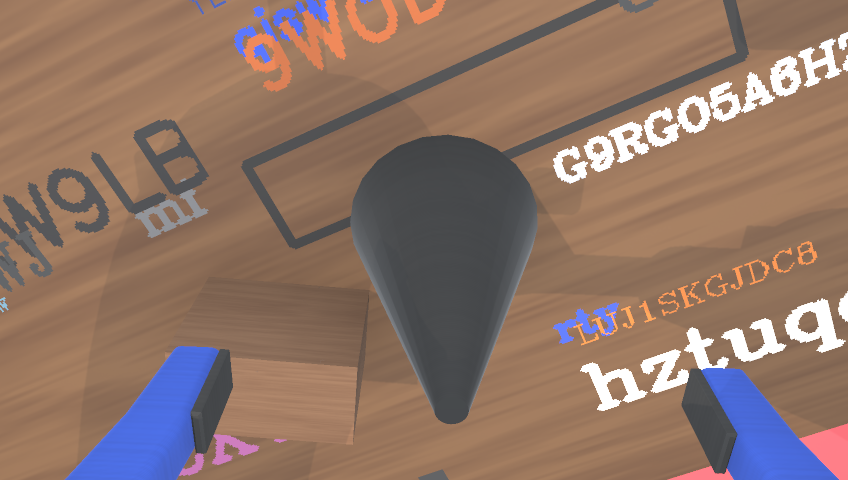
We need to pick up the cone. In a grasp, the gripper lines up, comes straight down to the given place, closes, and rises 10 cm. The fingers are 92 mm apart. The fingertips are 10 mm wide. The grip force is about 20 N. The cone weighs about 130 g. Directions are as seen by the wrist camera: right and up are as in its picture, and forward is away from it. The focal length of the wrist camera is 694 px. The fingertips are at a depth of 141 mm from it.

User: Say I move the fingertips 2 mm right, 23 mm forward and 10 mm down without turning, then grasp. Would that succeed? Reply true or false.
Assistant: true

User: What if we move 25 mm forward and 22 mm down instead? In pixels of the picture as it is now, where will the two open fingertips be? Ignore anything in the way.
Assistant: (261, 441) and (645, 456)

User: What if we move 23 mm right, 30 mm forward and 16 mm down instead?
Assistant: (357, 409) and (730, 424)

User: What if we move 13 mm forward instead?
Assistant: (250, 356) and (665, 373)

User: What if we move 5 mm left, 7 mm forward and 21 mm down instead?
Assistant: (218, 460) and (648, 476)

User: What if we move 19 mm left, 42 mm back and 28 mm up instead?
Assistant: (16, 227) and (667, 255)

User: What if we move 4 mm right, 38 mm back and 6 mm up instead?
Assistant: (191, 377) and (810, 402)
